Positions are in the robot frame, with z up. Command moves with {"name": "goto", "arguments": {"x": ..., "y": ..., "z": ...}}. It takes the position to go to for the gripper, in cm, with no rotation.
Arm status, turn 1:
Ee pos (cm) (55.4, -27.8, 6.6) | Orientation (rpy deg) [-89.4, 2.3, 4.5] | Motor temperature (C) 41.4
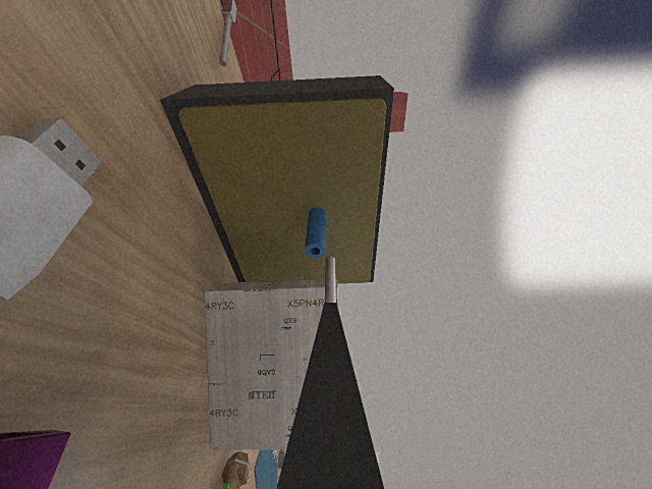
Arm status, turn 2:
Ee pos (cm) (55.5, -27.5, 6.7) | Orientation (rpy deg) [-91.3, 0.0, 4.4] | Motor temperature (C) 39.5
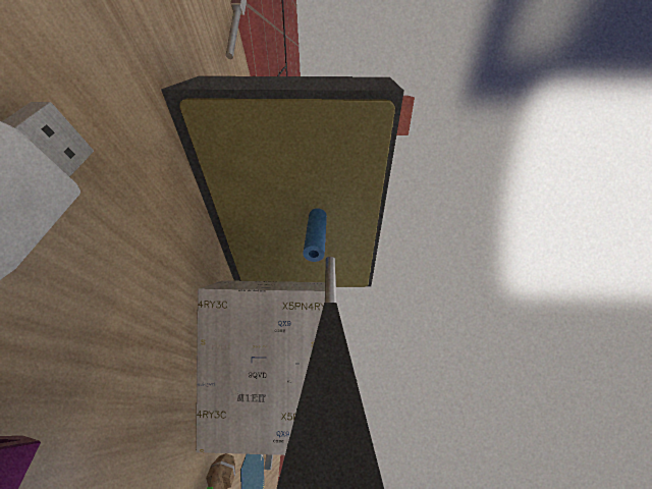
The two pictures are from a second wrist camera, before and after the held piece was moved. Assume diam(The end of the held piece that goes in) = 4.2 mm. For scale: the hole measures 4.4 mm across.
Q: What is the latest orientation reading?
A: [-91.3, 0.0, 4.4]

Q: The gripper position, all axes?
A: (55.5, -27.5, 6.7)

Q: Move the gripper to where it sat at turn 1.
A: {"name": "goto", "arguments": {"x": 55.4, "y": -27.8, "z": 6.6}}

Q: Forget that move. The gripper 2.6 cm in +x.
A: {"name": "goto", "arguments": {"x": 58.1, "y": -27.5, "z": 6.7}}
